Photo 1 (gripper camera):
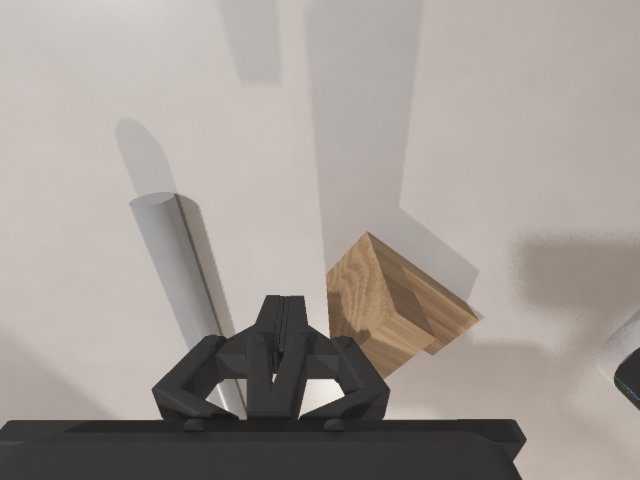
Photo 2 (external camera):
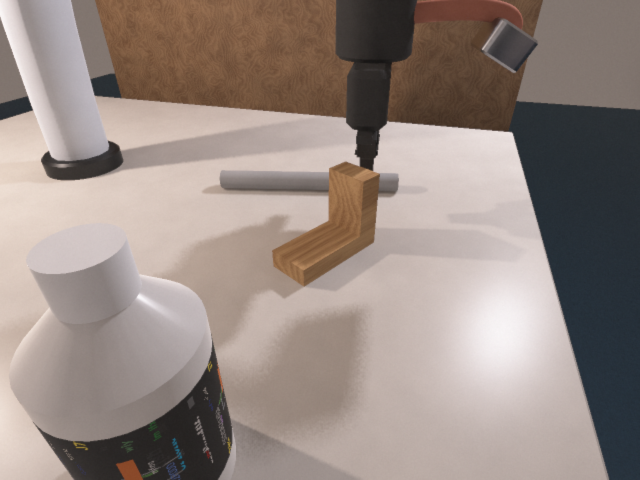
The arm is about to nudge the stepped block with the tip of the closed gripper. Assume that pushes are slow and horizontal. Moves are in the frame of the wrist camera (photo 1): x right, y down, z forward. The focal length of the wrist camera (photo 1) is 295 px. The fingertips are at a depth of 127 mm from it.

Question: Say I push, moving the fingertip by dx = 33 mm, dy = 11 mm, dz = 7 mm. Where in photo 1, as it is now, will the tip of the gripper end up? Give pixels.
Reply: (359, 328)

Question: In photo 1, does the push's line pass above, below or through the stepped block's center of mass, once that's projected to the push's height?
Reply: Through it

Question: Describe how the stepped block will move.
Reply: It slides along with almost no turn.

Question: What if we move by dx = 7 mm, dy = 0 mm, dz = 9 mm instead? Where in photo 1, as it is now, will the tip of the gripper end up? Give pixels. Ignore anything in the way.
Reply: (303, 302)

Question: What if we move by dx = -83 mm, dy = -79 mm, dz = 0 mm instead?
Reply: (92, 123)

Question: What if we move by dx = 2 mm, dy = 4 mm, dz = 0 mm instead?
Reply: (290, 316)
